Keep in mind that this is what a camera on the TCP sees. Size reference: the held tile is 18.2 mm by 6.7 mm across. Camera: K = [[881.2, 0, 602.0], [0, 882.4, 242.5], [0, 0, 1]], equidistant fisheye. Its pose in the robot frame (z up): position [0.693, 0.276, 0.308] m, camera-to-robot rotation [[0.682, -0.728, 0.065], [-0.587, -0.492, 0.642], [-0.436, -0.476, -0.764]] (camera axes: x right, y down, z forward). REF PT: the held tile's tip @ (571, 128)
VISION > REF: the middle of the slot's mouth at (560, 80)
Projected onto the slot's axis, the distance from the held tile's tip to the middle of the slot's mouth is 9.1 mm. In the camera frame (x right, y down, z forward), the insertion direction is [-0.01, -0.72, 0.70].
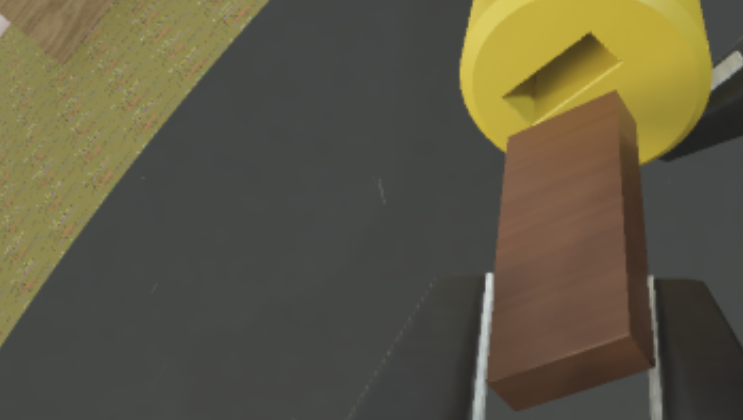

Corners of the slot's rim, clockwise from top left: (501, 99), (590, 33), (620, 62), (532, 125)
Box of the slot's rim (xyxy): [501, 33, 620, 125]
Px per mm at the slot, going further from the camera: 5.2
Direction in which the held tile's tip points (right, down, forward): [-0.02, -0.69, 0.72]
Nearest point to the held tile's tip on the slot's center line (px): (558, 116)
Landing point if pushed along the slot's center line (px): (572, 93)
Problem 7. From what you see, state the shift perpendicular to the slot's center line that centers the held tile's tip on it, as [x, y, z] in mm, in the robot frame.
[-0.2, 0.8, 2.9]
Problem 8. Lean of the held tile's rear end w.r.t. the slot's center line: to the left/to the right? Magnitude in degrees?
0°
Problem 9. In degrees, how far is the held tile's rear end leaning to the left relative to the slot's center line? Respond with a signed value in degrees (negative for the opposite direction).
0
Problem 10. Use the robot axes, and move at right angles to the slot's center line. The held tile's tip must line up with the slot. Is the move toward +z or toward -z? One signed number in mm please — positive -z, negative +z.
-2.9
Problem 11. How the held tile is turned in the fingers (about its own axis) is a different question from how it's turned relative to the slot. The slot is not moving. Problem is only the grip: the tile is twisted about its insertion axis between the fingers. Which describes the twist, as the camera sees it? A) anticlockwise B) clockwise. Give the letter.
A
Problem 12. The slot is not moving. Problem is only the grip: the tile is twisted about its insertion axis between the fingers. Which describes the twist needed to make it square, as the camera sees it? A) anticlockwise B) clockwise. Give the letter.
B
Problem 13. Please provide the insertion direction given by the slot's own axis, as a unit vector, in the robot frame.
[0.56, 0.81, -0.19]
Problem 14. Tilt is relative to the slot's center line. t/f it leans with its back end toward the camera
true
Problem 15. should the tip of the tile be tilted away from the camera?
no
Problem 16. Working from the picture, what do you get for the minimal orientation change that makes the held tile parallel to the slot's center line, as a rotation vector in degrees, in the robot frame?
[1, -1, -1]
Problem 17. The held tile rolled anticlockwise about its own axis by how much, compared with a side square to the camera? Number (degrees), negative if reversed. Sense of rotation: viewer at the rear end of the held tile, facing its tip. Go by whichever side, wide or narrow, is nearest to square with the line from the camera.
+29
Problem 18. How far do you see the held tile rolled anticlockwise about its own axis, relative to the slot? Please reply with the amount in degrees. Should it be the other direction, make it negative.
-14
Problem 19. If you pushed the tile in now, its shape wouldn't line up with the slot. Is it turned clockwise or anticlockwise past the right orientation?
It's turned clockwise past it.
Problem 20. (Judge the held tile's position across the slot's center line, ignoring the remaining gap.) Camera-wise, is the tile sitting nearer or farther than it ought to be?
farther
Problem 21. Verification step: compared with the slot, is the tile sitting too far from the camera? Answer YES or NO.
YES
